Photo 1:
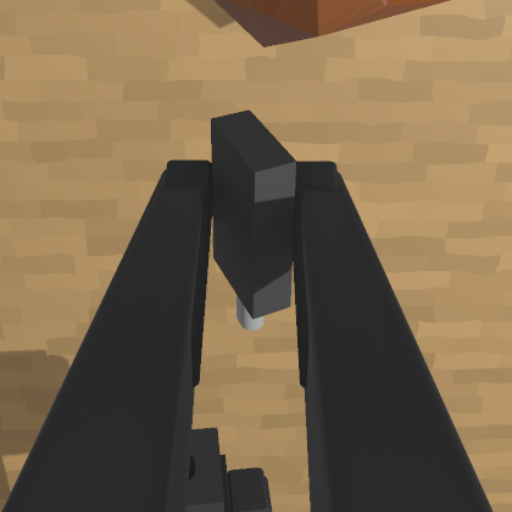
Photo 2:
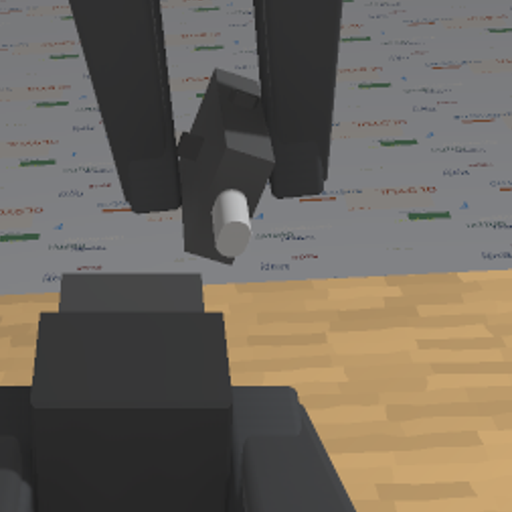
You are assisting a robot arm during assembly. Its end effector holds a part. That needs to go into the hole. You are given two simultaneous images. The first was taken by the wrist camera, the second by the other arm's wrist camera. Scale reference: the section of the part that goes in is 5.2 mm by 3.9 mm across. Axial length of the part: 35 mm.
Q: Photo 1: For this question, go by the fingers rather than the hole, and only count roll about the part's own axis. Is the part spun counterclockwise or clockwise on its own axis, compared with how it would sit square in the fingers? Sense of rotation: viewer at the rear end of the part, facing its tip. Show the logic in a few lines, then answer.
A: Across its tip, its midline runs from (239, 323) to (260, 316)
Square in the fingers, that would run from (238, 319) to (262, 319)
So it's rolled about 26° counterclockwise
Answer: counterclockwise
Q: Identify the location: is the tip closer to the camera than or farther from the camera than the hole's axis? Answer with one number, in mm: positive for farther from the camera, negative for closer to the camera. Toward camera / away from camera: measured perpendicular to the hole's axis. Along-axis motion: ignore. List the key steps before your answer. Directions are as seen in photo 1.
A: Photo 1: tip at (250, 319), hole at (181, 466)
Photo 2: tip at (233, 239), hole at (131, 338)
Let g be the gap along the axis, d the offset away from photo 1's camera, and s the offset to the right in photo 1
s ≈ 11.9 mm
In photo 1 it looks 20.7 mm out along the axis: 0.6 g + 0.8 d - 0.05 s = 20.7
In photo 2 it looks 11.8 mm out along the axis: 0.53 g - 0.84 d + 0.05 s = 11.8
Solving: g = 28.9 mm, d = 4.9 mm
Answer: 4.9
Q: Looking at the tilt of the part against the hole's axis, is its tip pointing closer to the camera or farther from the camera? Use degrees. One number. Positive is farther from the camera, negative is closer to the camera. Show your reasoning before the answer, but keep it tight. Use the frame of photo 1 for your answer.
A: If it were straight, the part would be seen about 45° from end-on
It's seen about 45° from end-on
Its rear end leans 45 - 45 = 0°
Answer: 0
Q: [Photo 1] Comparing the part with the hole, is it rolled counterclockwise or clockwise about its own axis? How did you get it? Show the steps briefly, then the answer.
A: Across its tip, its midline runs from (239, 323) to (260, 316)
Matched to the hole, that would run from (238, 320) to (261, 318)
So it's rolled about 19° counterclockwise
Answer: counterclockwise
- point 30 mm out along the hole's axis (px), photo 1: (175, 340)
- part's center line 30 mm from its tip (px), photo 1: (251, 167)
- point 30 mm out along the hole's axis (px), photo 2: (131, 202)
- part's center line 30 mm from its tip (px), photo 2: (219, 136)
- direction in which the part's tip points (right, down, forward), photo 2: [0.00, 0.46, -0.89]
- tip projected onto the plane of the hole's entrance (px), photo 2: (252, 375)
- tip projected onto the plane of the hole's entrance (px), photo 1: (248, 439)
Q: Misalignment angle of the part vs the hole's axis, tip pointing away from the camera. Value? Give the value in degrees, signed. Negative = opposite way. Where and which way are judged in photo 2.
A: 0
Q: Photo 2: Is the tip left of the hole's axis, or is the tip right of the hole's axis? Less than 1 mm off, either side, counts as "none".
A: right
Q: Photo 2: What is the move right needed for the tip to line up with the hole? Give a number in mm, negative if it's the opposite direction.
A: -11.8
